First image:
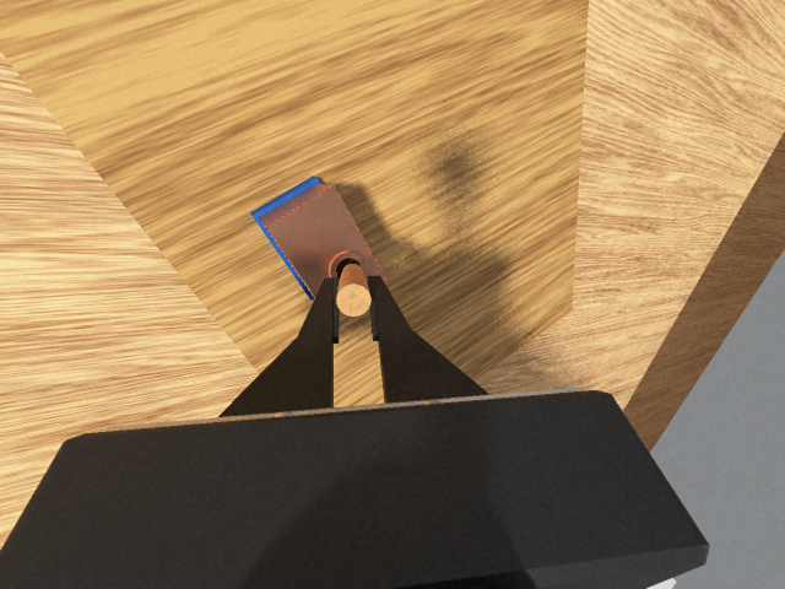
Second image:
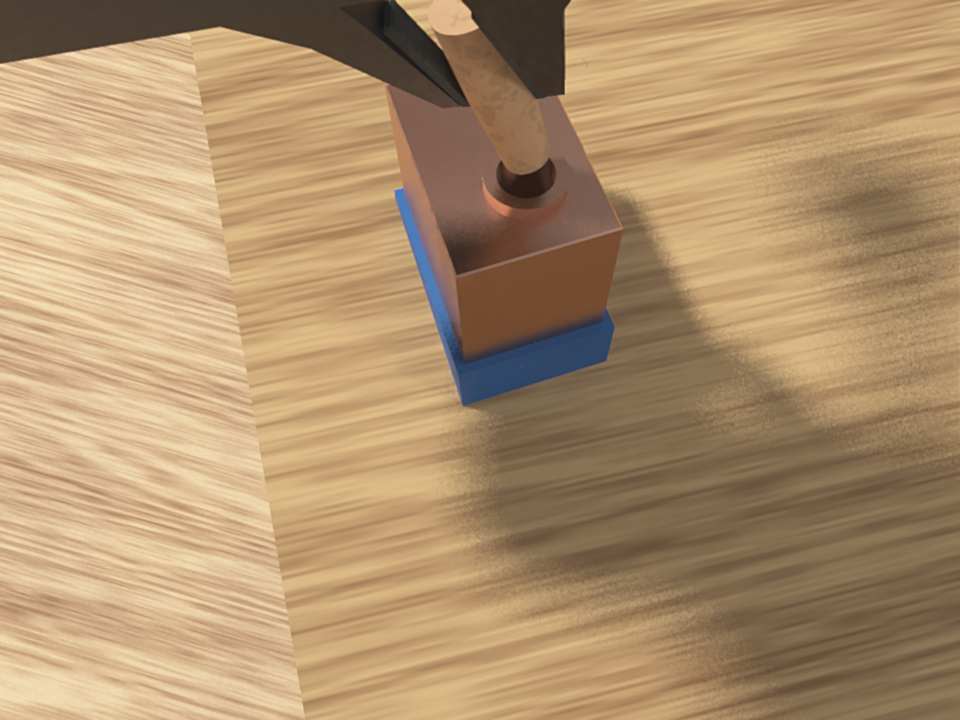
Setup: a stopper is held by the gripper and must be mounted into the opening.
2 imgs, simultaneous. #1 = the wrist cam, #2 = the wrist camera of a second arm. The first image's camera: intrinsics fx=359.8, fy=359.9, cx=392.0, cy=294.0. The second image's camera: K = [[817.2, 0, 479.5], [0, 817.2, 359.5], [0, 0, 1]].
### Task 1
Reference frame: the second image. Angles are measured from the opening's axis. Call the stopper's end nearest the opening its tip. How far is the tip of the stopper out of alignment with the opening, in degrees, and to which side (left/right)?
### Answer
17 degrees, right

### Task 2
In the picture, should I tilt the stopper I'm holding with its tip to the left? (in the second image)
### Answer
Yes

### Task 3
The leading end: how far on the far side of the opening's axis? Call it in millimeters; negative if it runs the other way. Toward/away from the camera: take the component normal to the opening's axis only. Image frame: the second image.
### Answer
0.0
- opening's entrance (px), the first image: (348, 270)
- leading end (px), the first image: (352, 273)
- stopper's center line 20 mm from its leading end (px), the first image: (353, 287)
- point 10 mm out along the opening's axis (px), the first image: (355, 275)
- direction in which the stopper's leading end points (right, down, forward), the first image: [-0.12, -0.33, 0.94]
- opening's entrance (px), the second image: (526, 173)
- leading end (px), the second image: (526, 154)
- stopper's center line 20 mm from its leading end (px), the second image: (494, 76)
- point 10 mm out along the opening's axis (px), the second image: (527, 138)
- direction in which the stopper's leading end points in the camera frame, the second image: [0.31, 0.44, 0.84]
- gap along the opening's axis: 5.5 mm
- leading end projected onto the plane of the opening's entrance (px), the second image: (526, 173)
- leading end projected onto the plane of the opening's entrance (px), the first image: (348, 270)
